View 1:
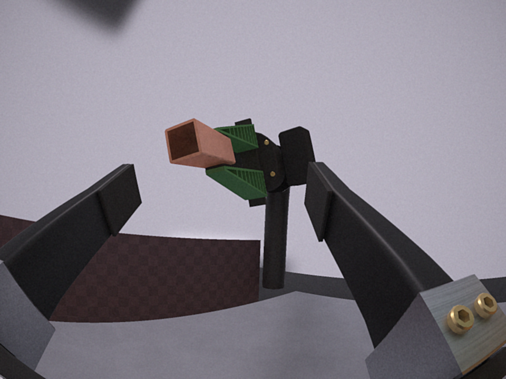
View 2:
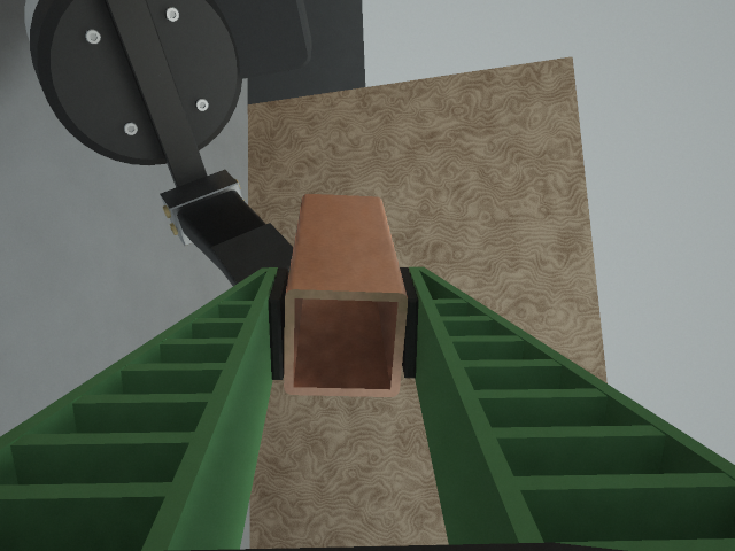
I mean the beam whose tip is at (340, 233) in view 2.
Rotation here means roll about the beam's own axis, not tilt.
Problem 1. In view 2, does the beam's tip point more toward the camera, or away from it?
away

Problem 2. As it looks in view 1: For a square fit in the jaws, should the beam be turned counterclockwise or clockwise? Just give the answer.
clockwise
